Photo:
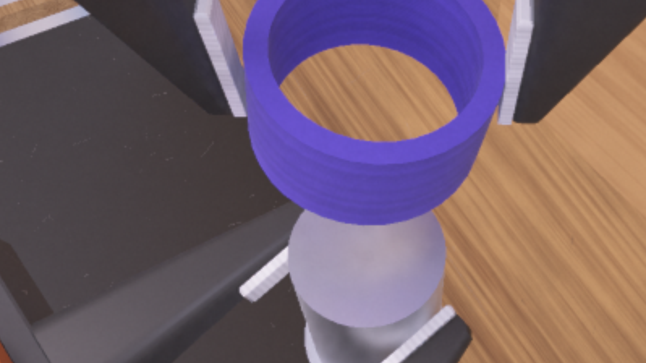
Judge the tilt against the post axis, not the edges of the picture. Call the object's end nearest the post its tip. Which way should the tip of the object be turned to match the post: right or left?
Right

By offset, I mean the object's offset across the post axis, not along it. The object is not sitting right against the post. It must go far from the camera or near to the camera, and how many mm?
Near to the camera, by 15.5 mm.

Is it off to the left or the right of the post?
right

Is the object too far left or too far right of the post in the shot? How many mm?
Right, 2.0 mm
